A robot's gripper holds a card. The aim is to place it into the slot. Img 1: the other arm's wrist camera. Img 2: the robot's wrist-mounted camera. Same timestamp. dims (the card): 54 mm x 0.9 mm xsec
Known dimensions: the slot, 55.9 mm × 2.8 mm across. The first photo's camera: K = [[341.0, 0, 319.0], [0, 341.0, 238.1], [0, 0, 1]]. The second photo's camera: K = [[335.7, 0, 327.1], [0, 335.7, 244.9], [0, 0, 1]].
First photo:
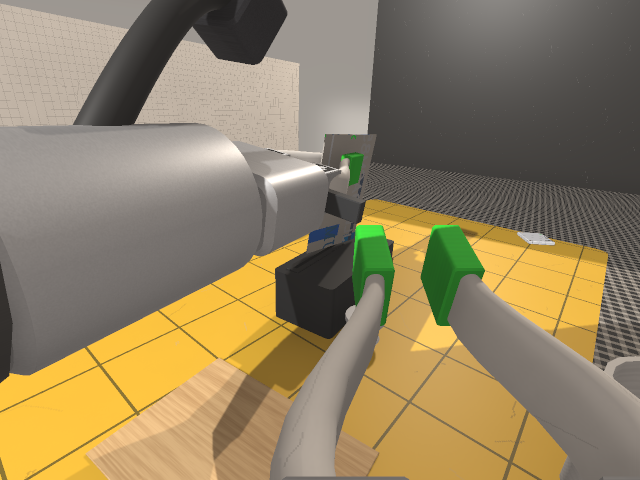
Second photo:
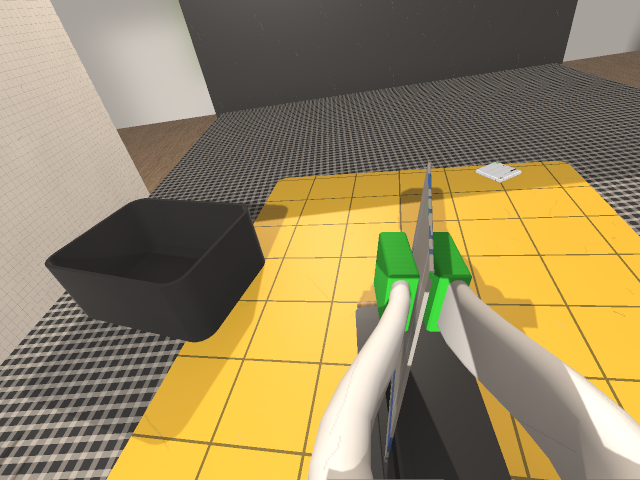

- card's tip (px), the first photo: x=331, y=245
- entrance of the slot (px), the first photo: x=317, y=254
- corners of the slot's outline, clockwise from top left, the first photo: x=293, y=267, x=335, y=242, x=337, y=243, x=296, y=268
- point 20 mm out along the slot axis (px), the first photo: x=318, y=229
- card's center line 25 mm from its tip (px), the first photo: x=337, y=216
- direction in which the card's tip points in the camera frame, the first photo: [-0.16, 0.89, 0.42]
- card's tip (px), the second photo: x=391, y=390
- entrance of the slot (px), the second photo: x=394, y=438
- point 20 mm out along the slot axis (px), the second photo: x=393, y=411
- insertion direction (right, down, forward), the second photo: [0.14, 0.79, 0.59]
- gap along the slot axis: 1.6 mm
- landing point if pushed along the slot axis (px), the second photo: x=391, y=392
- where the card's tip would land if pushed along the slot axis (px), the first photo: x=331, y=247

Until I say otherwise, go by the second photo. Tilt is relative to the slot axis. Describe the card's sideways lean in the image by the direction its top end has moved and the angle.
Right, 8°

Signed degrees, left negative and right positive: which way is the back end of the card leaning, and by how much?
+8°

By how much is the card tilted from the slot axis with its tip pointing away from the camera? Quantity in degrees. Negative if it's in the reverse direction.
-1

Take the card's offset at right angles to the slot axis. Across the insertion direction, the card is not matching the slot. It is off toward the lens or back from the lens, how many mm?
Back from the lens, 17.8 mm.

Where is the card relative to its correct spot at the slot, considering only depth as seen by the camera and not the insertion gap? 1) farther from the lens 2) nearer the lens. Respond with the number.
1

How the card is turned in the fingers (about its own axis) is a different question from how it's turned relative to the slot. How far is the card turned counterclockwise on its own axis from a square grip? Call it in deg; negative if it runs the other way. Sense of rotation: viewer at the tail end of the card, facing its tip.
-13

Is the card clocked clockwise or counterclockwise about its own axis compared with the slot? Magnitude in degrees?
12° clockwise

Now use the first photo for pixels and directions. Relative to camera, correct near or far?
Near
